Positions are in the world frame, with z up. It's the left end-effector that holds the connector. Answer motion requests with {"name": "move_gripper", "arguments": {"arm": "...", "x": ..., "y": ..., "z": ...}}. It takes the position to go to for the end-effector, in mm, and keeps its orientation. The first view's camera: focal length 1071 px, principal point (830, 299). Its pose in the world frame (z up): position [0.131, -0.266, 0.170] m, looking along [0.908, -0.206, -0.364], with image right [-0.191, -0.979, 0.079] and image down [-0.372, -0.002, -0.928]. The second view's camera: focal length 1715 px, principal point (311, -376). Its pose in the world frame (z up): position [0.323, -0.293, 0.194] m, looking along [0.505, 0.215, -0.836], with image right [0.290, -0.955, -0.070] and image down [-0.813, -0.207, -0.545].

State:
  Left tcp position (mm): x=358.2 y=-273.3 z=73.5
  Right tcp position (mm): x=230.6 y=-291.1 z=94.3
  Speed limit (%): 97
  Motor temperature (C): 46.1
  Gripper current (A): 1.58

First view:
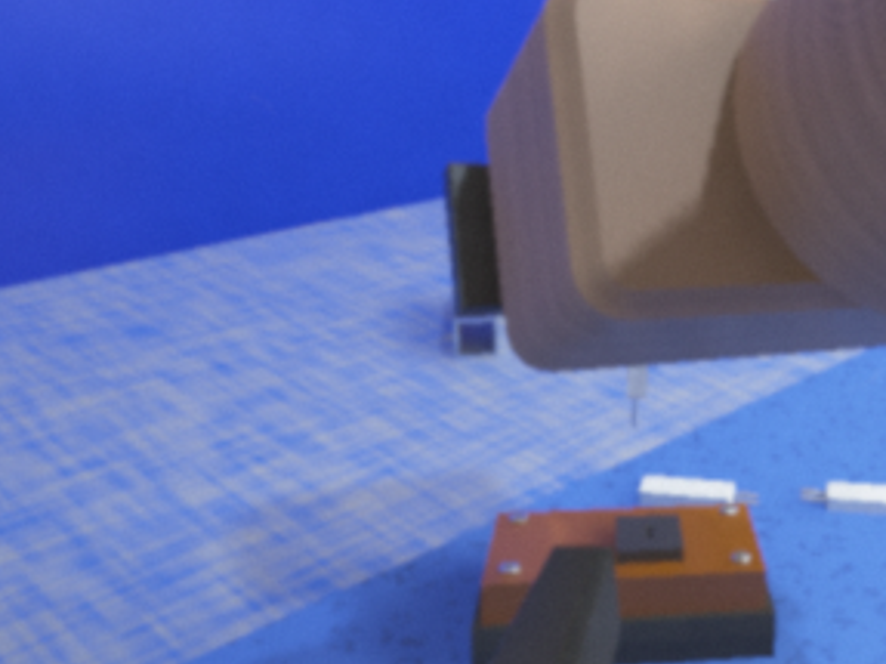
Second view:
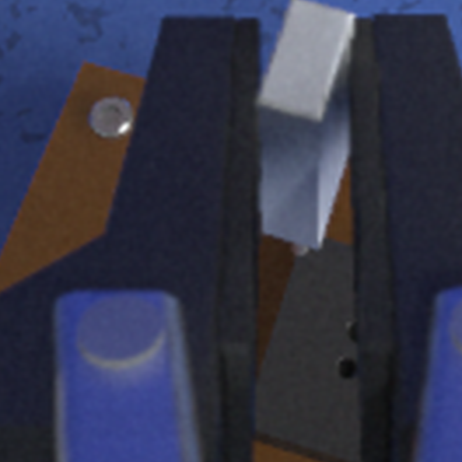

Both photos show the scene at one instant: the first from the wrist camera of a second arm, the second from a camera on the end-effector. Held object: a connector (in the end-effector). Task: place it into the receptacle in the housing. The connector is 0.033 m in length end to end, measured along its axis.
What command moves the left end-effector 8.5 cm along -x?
{"name": "move_gripper", "arguments": {"arm": "left", "x": 273.2, "y": -273.3, "z": 73.5}}
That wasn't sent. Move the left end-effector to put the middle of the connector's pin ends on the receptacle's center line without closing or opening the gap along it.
{"name": "move_gripper", "arguments": {"arm": "left", "x": 358.5, "y": -276.9, "z": 73.5}}
